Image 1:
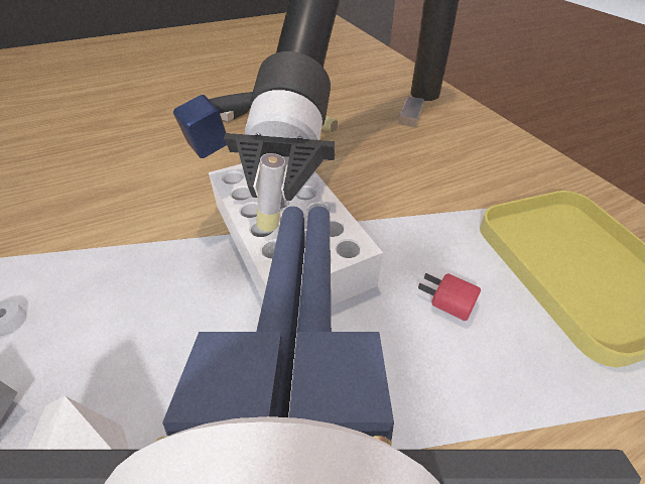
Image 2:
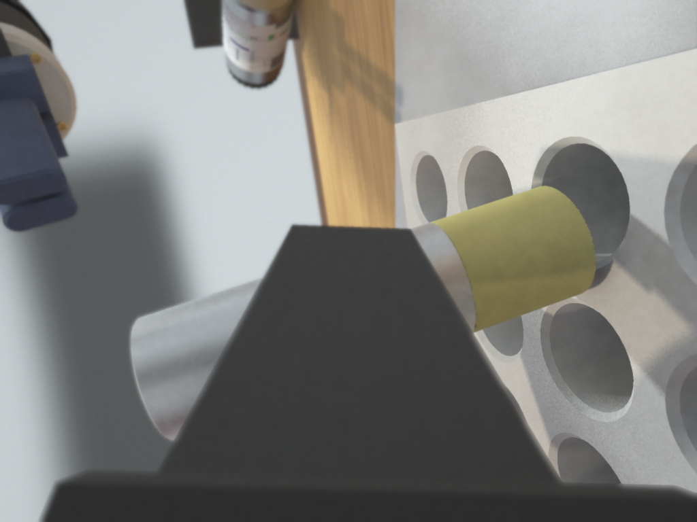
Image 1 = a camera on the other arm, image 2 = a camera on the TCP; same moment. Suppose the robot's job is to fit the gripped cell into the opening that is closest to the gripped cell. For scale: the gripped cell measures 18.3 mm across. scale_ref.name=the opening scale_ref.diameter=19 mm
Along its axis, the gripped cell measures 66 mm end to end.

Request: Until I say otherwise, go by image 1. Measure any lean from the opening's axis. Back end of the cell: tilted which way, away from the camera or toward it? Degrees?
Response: Toward the camera, 3°

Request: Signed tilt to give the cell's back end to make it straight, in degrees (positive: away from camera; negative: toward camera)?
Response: +3°

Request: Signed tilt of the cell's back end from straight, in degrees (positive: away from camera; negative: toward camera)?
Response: -3°

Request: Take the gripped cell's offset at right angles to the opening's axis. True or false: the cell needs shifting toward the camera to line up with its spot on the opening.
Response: True

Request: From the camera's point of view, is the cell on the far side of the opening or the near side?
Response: The far side

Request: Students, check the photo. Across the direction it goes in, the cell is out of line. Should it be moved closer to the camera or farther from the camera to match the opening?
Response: Closer

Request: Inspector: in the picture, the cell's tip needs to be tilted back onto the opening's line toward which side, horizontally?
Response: Right

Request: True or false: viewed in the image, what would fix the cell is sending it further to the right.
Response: False

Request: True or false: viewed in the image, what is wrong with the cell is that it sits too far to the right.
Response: True
